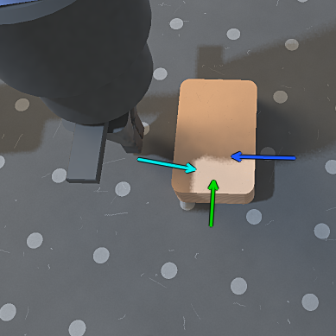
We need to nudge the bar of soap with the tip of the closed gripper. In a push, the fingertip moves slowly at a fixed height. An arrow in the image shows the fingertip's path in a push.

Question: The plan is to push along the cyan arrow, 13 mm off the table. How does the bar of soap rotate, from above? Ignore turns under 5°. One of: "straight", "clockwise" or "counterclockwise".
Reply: counterclockwise
